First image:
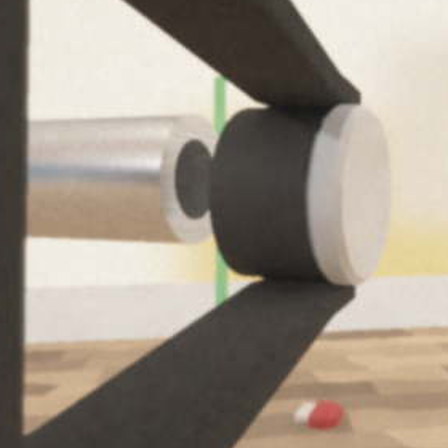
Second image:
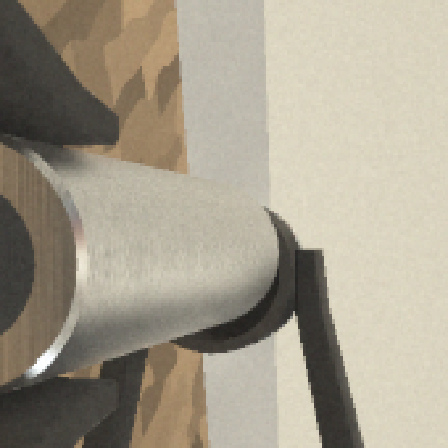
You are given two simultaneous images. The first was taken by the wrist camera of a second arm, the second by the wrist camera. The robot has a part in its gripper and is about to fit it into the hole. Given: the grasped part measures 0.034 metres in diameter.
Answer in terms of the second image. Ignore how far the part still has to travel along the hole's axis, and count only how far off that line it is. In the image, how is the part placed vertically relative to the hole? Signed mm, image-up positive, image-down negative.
+5.2 mm

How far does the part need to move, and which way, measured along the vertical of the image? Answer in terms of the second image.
5.2 mm toward the bottom

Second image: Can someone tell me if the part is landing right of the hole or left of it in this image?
It's landing right of it.
